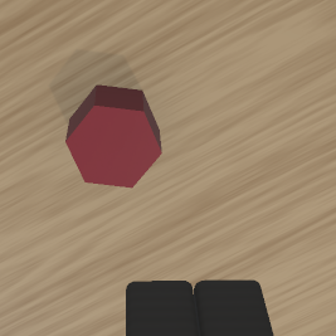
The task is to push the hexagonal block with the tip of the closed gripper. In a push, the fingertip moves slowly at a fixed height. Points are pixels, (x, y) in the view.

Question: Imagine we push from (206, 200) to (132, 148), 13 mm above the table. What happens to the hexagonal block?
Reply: It slides along with almost no turn.
